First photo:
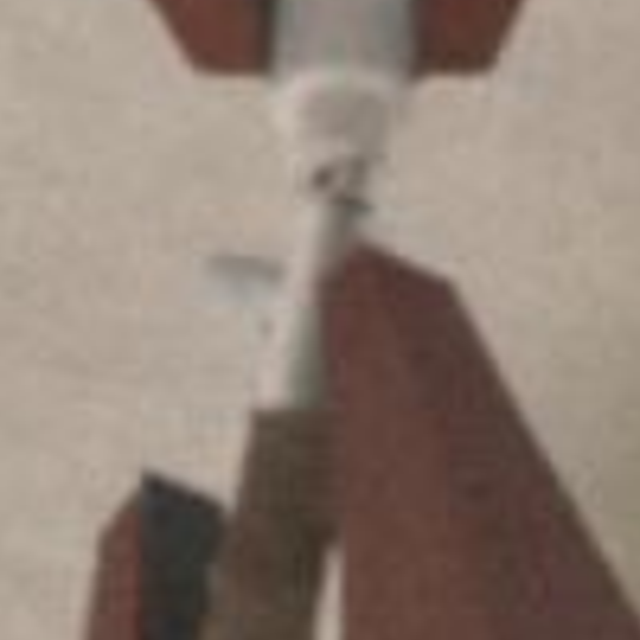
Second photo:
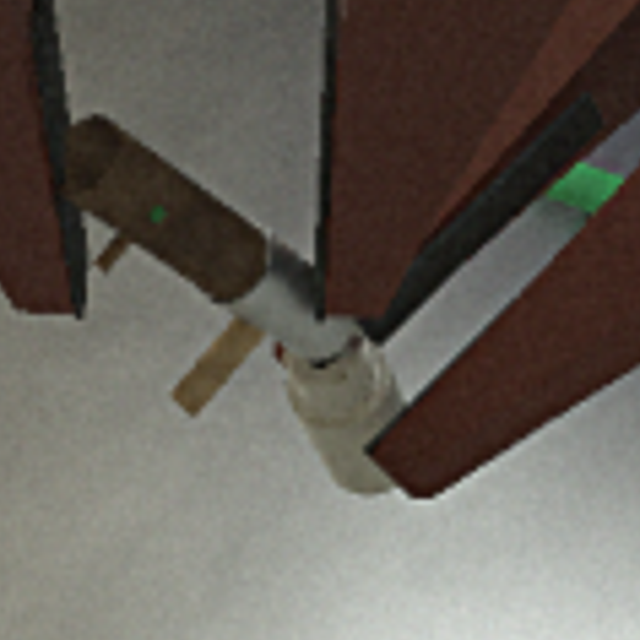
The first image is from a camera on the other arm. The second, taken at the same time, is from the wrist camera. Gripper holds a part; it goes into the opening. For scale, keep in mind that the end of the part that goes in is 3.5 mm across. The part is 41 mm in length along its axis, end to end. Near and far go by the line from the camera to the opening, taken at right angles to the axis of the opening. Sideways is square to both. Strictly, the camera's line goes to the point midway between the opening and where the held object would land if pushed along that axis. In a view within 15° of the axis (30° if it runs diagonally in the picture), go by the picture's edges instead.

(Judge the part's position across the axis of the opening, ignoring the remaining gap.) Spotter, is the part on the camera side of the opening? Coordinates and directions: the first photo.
Yes
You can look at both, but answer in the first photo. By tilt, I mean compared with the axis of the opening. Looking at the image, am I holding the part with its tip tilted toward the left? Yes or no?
No
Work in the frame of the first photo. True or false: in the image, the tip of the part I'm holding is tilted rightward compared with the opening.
True
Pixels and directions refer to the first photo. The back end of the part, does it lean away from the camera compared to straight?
Yes
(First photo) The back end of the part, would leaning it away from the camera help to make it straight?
No
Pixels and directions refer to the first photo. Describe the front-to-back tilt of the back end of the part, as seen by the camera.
Leaning away from the camera
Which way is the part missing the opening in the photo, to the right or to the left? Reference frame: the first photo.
It's missing it to the right.
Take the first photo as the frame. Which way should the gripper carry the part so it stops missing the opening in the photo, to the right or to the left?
It should carry it to the left.
